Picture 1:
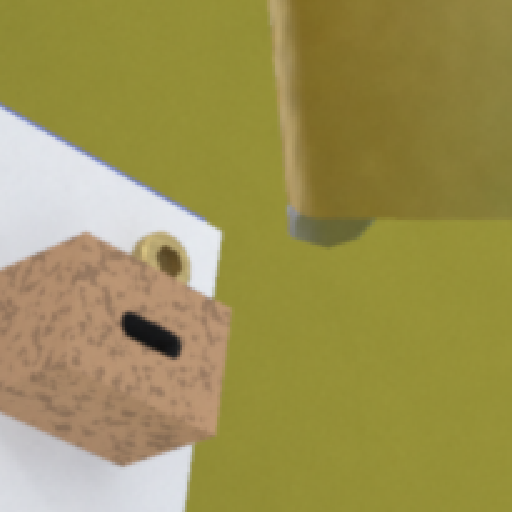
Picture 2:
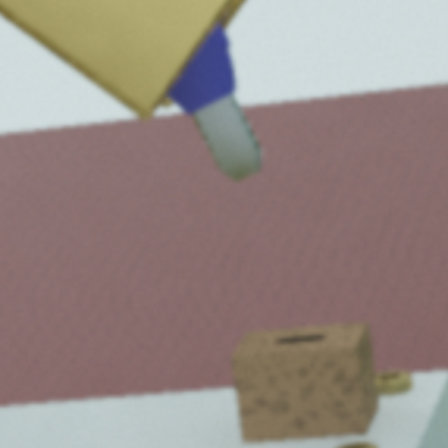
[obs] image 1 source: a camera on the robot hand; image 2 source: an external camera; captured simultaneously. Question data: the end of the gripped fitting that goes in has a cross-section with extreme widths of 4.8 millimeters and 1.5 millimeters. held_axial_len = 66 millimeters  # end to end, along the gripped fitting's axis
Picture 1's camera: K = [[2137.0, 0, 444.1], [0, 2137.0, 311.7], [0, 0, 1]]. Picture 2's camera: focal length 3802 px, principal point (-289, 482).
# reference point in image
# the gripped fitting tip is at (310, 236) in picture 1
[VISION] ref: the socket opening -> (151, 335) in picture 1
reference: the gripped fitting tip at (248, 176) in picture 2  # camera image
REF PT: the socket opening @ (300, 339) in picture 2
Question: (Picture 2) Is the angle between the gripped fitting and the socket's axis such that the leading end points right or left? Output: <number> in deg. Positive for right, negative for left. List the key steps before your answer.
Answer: Leading end at (248, 176)
10 mm back along its center line: (204, 87)
If it were straight, that would be at (235, 79)
The difference has a component of 32.5 px left
At about 10.09 px/mm, that's 32.5 / 10.09 = 3.2 mm
Its rear end leans asin(3.2 / 10) = 19° that way, so its leading end points right
=> +19

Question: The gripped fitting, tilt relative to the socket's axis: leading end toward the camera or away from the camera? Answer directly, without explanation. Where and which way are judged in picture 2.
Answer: Toward

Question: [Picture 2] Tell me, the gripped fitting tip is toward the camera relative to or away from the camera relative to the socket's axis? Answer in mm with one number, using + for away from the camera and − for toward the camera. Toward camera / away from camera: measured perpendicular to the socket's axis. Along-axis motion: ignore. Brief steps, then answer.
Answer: Picture 2: leading end at (248, 176), socket at (300, 339)
Picture 1: leading end at (310, 236), socket at (151, 335)
Let g be the gap along the axis, d the offset away from picture 2's camera, and s the offset to the right in picture 2
s ≈ -2.9 mm
In picture 2 it looks 16.9 mm out along the axis: 0.97 g + 0.26 d = 16.9
In picture 1 it looks -2.0 mm across the axis (down is positive): -0.89 d + 0.46 s = -2.0
Solving: g = 17.2 mm, d = 0.7 mm
=> +0.7

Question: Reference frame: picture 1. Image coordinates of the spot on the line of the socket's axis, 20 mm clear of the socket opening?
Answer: (379, 247)

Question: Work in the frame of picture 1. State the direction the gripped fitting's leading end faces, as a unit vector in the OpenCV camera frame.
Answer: [-0.47, 0.47, 0.75]

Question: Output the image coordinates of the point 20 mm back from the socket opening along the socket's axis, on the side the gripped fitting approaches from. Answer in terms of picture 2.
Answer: (274, 148)

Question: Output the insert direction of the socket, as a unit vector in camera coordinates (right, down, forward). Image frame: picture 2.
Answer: [0.17, 0.95, 0.27]

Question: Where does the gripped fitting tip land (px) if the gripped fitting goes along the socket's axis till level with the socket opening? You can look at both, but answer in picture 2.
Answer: (271, 341)

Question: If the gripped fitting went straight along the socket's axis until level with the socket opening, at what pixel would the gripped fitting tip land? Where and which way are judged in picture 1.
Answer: (116, 314)

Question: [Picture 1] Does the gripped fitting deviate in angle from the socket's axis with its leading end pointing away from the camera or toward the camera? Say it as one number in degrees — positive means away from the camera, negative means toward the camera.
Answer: +12
